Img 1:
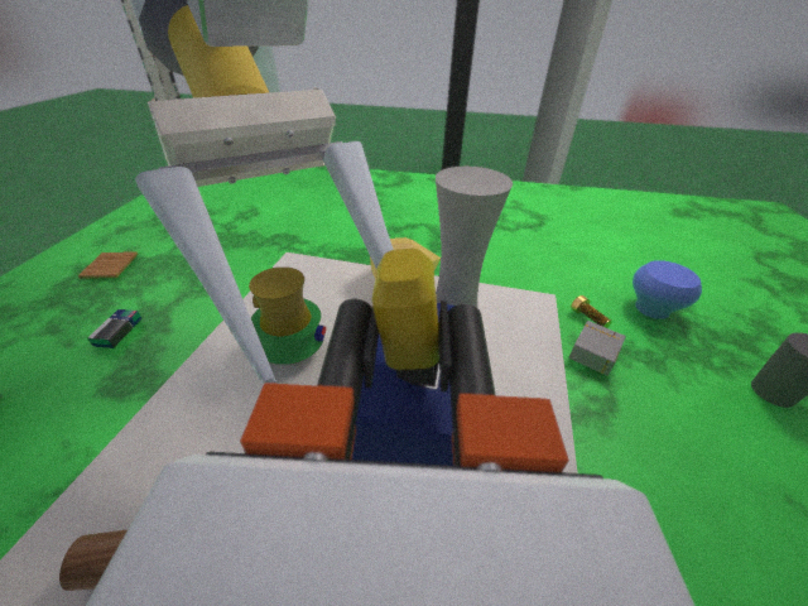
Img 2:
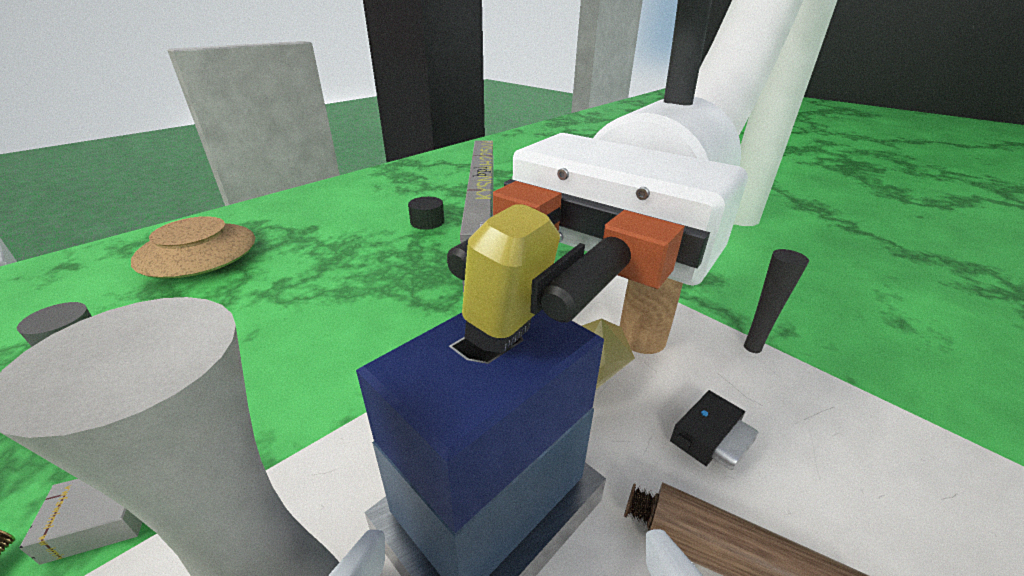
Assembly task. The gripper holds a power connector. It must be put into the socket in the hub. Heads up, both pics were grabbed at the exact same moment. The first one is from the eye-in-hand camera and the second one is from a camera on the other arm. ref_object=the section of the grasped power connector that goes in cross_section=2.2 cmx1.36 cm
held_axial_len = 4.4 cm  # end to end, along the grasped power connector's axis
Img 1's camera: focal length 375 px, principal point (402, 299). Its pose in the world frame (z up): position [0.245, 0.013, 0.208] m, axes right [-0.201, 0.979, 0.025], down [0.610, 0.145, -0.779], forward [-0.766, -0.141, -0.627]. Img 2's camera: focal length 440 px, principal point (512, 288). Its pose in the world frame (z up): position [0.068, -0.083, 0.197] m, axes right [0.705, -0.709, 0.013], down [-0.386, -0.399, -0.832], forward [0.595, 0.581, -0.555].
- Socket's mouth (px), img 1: (420, 361)
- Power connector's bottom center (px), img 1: (416, 361)
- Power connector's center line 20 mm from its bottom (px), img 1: (410, 322)
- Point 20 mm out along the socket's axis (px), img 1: (424, 323)
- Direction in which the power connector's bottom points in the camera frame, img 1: [0.12, 0.78, 0.62]
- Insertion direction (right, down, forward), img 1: [-0.03, 0.78, 0.63]
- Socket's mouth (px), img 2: (490, 340)
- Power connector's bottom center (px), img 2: (500, 331)
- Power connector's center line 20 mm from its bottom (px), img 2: (507, 286)
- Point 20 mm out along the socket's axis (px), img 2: (489, 293)
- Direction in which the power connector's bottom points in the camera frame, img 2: [-0.13, 0.77, 0.62]
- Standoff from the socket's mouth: 3.2 mm
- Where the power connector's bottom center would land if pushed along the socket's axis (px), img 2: (500, 338)
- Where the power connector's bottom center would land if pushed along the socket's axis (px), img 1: (415, 366)
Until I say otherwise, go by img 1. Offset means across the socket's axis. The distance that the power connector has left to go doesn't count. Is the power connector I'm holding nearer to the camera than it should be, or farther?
It's nearer than it should be.
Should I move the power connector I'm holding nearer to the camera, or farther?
I should move it farther.
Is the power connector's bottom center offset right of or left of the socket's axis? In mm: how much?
1.9 mm left
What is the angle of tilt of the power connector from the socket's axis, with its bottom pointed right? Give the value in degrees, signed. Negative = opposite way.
9
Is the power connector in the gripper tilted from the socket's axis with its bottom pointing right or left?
Right
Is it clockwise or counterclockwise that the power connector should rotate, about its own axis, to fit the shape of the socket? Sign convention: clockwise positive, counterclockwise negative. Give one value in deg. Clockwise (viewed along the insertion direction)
9
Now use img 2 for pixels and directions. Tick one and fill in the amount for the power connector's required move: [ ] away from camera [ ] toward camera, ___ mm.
Toward camera, 1.2 mm
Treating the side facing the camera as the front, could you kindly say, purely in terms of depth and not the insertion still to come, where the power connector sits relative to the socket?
Behind it
